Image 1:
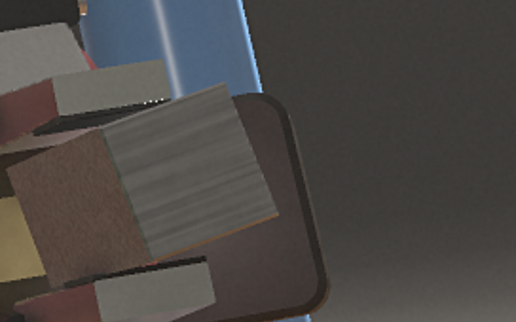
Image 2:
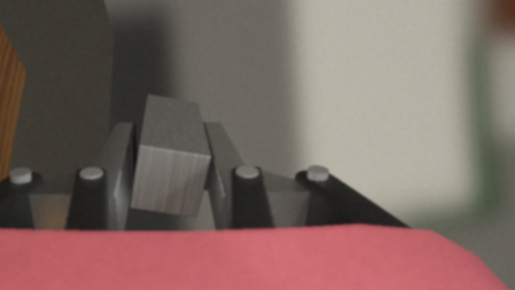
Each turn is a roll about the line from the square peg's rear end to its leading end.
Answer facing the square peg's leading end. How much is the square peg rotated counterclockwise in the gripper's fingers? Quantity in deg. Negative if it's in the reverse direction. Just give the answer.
10
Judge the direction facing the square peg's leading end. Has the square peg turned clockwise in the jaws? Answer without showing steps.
No
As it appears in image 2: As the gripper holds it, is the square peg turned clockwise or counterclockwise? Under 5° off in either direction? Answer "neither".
Clockwise
